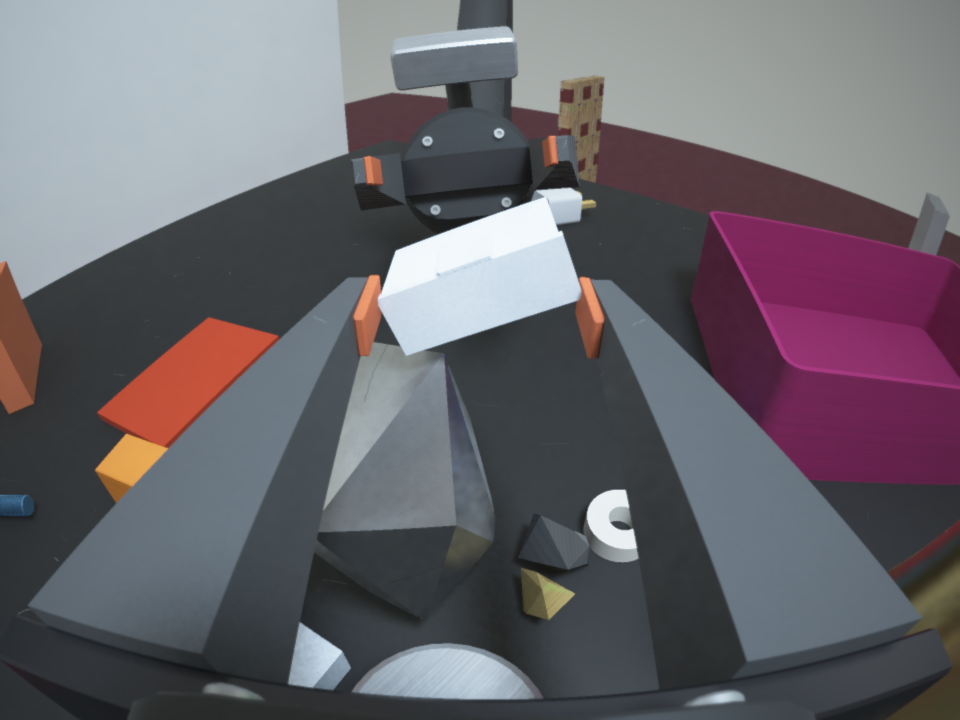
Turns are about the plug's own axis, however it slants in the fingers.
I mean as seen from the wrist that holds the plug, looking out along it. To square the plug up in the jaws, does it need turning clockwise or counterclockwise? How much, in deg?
22 degrees clockwise
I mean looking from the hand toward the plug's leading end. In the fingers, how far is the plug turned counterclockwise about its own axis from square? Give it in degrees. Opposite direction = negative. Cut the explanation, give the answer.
22
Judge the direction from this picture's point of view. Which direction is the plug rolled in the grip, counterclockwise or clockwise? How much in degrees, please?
22 degrees counterclockwise
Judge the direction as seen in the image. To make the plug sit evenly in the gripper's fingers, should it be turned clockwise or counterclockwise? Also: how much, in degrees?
22 degrees clockwise
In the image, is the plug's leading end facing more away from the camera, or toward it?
Away
